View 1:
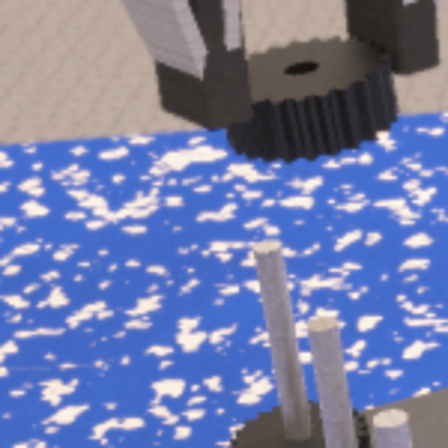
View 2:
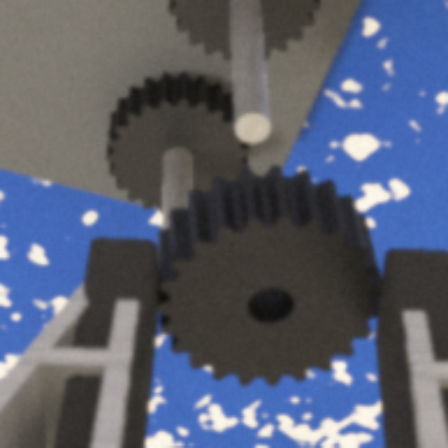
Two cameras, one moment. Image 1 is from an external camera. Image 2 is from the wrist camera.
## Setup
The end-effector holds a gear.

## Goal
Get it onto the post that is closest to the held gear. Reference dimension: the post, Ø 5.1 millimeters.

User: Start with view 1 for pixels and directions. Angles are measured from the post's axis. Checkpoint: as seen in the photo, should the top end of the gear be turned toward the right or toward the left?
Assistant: right
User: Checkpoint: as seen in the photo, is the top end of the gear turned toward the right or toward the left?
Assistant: left
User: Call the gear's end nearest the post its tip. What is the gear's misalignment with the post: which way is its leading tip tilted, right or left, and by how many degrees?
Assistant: Right, 3 degrees
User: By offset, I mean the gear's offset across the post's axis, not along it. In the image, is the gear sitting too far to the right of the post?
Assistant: Yes
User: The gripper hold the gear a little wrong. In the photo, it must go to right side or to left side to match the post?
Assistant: Left side
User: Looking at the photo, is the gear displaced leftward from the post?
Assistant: No
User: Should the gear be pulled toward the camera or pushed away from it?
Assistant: pushed
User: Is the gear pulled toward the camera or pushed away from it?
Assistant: pulled
